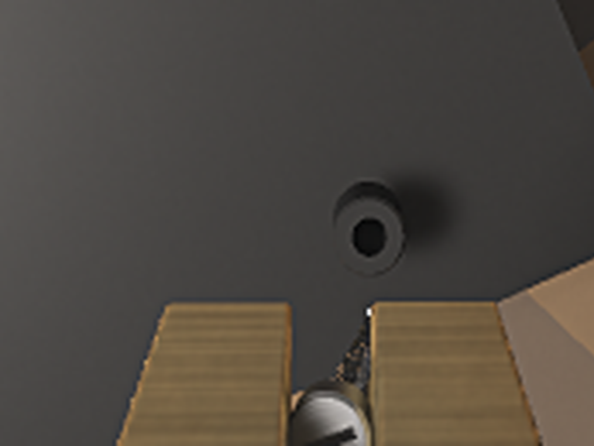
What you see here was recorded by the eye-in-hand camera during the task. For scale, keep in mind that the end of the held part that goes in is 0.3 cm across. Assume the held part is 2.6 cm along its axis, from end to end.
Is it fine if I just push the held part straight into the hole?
Not yet. Swing the held part's rear end 10 degrees right, pivoting on its tip. Move the held part 2.6 mm toward the bottom of the picture. Then guide it straight in.
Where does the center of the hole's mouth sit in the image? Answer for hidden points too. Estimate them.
[369, 237]
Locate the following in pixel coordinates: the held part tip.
[384, 319]
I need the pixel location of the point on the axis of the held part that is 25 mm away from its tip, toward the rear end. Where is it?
[330, 435]
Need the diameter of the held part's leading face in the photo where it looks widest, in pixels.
39 px
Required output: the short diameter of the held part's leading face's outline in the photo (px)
33 px
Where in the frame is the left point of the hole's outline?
[351, 237]
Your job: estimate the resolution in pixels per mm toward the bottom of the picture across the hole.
9.4
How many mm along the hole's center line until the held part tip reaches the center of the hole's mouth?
Can't tell exactly when looking along the axis: roughly 27 to 44 mm. A side view would settle it.
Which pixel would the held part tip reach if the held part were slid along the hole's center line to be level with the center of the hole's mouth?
[371, 213]
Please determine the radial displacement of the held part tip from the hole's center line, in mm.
2.6 mm
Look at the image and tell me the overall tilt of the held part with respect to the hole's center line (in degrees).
10 degrees
